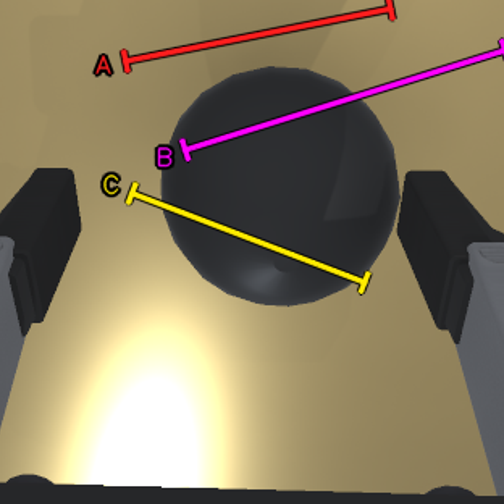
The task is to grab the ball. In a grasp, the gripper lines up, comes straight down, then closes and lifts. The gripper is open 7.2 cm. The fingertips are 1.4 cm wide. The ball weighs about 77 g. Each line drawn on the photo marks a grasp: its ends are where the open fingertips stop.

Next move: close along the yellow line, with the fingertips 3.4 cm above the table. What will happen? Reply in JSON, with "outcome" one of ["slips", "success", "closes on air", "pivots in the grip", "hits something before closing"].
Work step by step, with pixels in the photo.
Open fingertips: (132, 193) and (364, 282)
Way in: clear.
The fingers overlap it by 2.7 cm from their tips.
Width at the pads: 5.7 cm
Once gripped, the pads press on it about 20° from head-on.
Weight: about 77 g
Center of mass: (277, 182), 1.9 cm horizontally from the middle of where it's gripped
The pads can hold that.
Answer: {"outcome": "success"}
